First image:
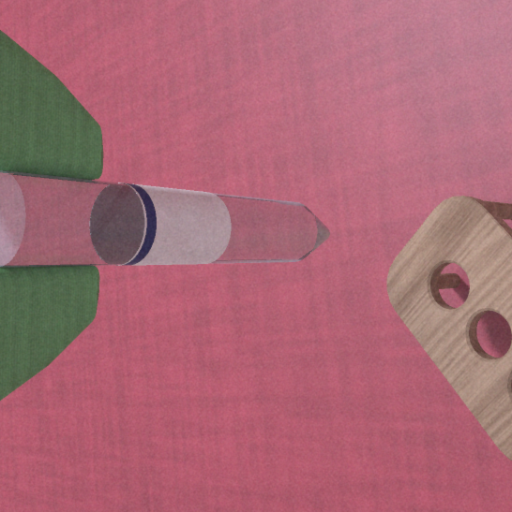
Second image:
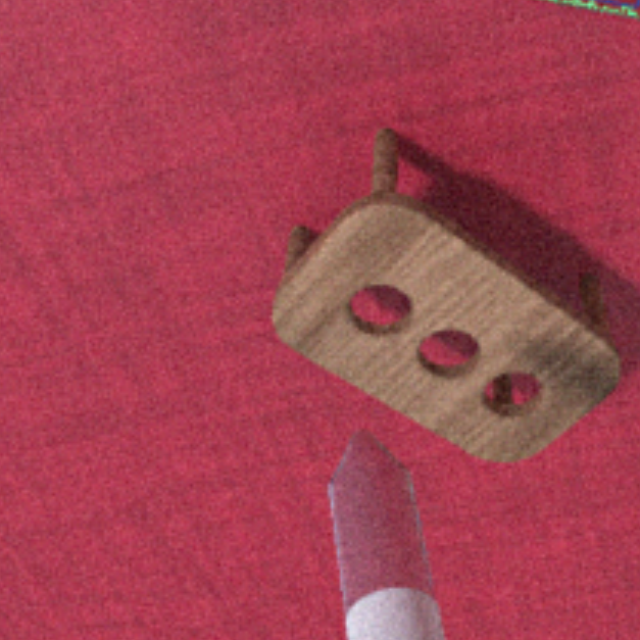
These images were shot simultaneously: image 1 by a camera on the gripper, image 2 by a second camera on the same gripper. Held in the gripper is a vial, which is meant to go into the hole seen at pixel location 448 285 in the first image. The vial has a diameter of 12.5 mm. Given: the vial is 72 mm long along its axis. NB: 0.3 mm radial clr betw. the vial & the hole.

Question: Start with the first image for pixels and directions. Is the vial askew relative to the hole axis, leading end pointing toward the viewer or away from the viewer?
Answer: Away
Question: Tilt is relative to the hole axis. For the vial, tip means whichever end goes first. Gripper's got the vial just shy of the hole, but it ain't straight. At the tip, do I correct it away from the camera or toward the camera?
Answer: Toward
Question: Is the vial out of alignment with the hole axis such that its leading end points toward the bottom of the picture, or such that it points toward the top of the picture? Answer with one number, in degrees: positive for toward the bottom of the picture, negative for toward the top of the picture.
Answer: 0
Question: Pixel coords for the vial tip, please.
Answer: [324, 233]
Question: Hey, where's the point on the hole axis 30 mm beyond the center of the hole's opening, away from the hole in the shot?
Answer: [380, 291]
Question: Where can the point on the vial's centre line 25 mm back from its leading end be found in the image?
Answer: [247, 230]
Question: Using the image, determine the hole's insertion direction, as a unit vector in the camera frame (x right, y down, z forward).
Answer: [0.63, 0.02, 0.77]
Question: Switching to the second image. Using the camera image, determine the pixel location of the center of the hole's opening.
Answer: [380, 312]
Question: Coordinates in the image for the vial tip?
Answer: [362, 436]
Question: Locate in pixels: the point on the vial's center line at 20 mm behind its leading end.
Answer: [377, 529]
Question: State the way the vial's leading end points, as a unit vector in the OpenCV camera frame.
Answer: [-0.15, -0.71, 0.69]
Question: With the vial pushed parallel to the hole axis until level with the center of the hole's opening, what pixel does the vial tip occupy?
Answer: [372, 256]
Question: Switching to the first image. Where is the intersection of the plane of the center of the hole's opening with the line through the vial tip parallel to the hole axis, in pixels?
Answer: [448, 236]
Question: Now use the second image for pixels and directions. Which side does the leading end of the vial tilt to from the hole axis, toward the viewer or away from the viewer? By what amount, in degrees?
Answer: 2 degrees away
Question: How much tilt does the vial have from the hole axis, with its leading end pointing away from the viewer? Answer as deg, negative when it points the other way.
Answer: 2
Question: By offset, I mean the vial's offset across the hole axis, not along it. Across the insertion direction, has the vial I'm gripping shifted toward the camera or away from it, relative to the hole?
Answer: It has shifted toward the camera.
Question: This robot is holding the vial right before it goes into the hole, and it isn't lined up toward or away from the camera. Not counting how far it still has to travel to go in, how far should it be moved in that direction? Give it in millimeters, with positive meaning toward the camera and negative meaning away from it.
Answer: -14 mm
